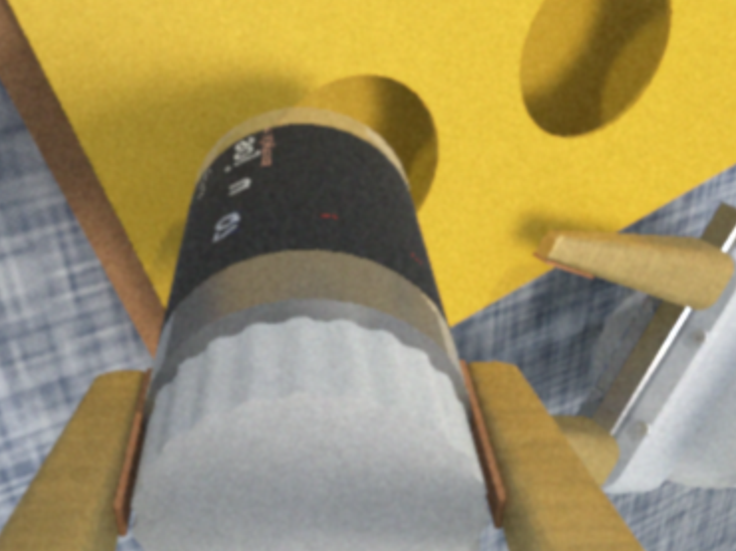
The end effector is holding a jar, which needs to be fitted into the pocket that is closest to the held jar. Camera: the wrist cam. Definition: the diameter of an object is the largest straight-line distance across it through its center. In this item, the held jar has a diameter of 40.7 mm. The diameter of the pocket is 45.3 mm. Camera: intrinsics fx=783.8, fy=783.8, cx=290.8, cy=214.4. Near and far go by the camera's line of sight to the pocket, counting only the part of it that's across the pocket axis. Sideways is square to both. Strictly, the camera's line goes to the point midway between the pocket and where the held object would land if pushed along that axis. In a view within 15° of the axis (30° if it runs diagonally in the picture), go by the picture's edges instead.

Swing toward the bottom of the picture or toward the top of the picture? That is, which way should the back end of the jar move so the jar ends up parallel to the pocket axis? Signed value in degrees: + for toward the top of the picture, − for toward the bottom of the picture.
18
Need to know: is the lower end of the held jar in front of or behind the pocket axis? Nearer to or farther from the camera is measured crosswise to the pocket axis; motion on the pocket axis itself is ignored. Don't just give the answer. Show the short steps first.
Leading end at [300, 203], pocket at [351, 174]
Gap along the axis ≈ 17.0 mm
Pushed straight in, it lands at [267, 169]
Its miss has a component of 65.7 px toward the viewer
Scale that way ≈ 3.85 px/mm
Offset = 65.7 / 3.85 = 17.1 mm
Answer: in front
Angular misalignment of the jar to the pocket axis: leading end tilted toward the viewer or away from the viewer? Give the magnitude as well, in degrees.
away, 15°
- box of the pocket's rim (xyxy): [255, 74, 438, 264]
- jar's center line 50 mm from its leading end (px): [305, 381]
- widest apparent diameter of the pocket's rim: 207 px
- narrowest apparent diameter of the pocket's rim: 164 px
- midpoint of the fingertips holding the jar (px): [305, 377]
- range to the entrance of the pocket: 17.3 cm
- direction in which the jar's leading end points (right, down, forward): [0.00, -0.49, 0.87]
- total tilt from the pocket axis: 24°
